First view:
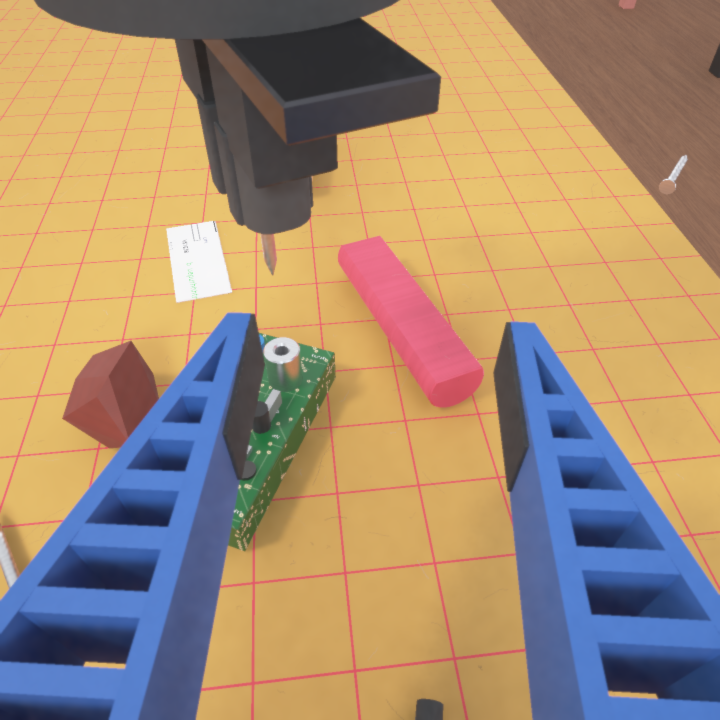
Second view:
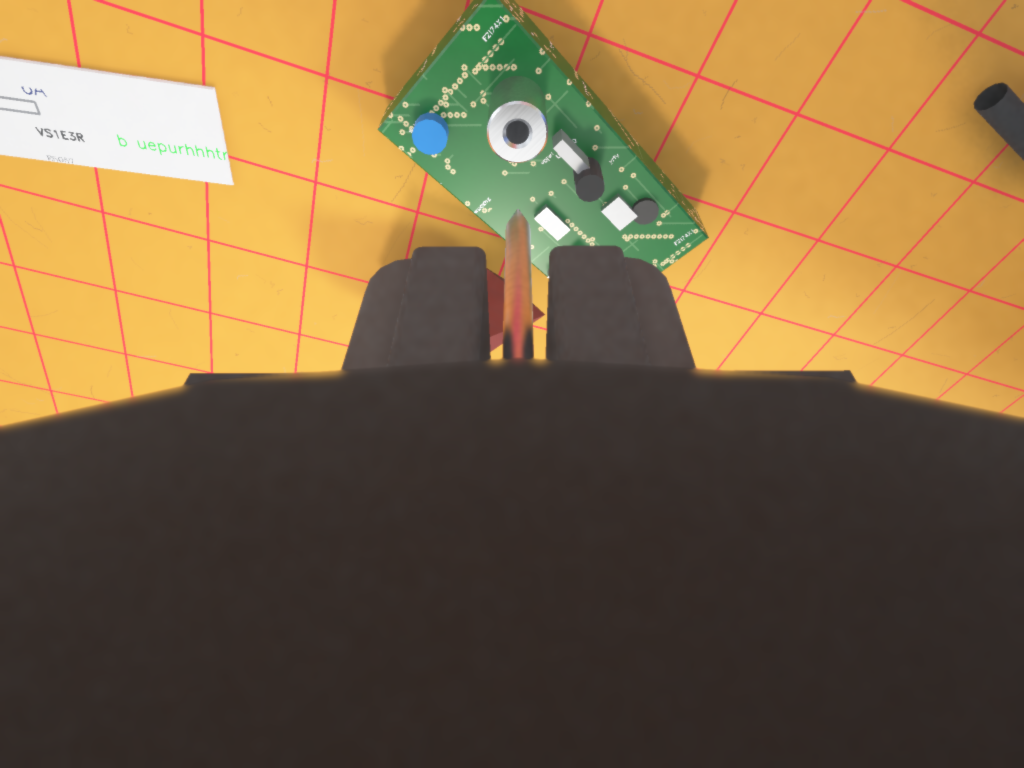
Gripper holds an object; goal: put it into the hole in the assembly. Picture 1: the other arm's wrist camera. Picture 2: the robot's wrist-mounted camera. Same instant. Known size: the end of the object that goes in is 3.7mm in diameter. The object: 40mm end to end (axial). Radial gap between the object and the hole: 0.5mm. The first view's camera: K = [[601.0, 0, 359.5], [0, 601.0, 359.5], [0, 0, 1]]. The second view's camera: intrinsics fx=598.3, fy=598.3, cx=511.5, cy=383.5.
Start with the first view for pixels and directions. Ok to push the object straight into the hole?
Yes. It's lined up and straight, so guide it straight in.
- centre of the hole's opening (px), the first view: (281, 349)
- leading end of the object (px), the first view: (272, 274)
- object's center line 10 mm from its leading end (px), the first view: (268, 246)
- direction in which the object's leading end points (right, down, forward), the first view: [0.00, 0.69, 0.73]
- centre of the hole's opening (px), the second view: (517, 133)
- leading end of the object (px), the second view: (517, 210)
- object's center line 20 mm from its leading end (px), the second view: (518, 284)
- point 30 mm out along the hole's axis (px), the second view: (517, 209)
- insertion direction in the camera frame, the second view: [0.00, -0.70, 0.72]
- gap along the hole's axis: 31.0 mm
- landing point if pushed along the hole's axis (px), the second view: (517, 131)
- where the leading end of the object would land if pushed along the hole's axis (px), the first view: (282, 349)
